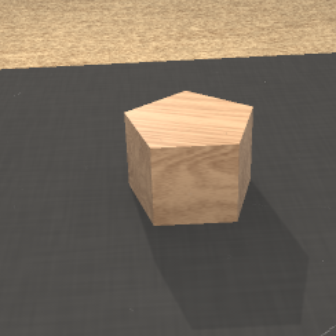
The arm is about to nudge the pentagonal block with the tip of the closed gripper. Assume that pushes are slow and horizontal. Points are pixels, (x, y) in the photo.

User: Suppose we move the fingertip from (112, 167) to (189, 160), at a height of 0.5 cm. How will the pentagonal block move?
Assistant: It slides, and turns clockwise by about 25° (seen from above).
